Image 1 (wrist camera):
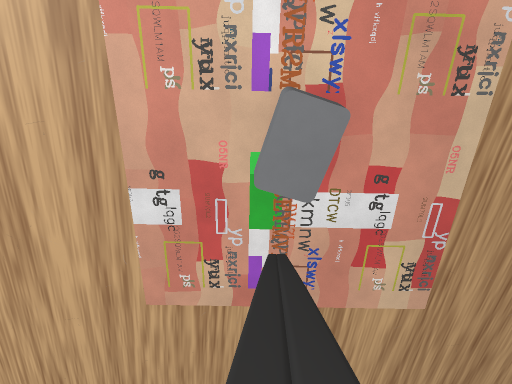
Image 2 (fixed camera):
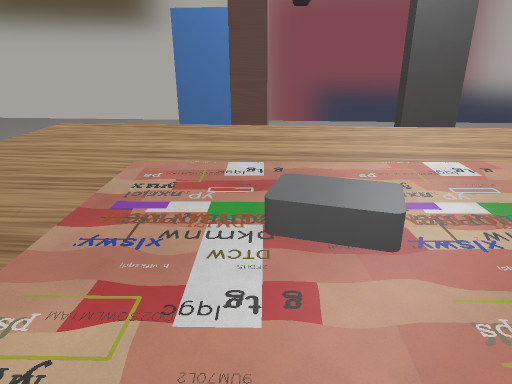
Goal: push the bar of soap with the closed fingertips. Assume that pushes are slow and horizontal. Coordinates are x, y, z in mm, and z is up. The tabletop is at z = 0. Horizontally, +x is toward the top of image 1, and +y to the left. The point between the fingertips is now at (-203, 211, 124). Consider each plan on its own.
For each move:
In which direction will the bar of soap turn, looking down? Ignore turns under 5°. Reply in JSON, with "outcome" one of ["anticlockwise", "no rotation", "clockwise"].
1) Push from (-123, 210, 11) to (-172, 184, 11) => {"outcome": "clockwise"}
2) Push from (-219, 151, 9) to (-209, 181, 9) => {"outcome": "clockwise"}
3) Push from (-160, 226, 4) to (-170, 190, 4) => {"outcome": "clockwise"}
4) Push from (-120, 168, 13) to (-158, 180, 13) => {"outcome": "no rotation"}
